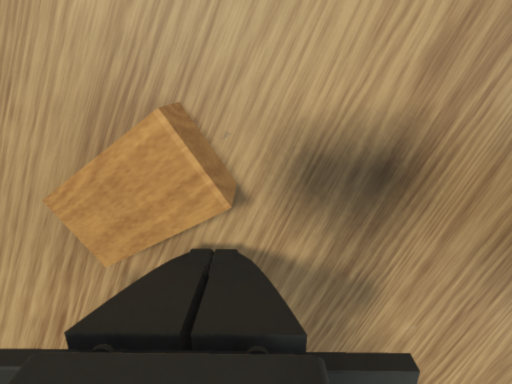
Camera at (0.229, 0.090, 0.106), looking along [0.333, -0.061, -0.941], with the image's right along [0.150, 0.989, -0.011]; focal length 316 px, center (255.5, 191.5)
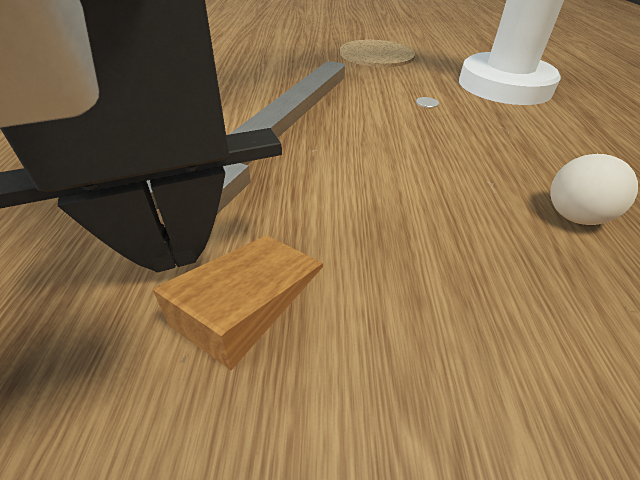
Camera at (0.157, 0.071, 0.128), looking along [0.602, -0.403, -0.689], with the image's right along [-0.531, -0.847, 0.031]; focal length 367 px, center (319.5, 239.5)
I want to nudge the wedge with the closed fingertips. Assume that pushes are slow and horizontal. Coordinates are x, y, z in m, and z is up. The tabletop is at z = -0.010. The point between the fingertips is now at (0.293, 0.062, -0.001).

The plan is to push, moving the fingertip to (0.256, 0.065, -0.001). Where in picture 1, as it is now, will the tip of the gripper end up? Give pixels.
(201, 171)

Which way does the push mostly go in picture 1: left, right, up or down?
up

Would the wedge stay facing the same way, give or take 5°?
No

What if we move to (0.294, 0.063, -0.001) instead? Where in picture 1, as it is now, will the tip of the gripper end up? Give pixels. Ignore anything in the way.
(215, 265)

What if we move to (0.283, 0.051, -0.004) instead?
(183, 238)

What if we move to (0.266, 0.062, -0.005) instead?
(202, 195)

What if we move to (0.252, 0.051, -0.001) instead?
(161, 166)
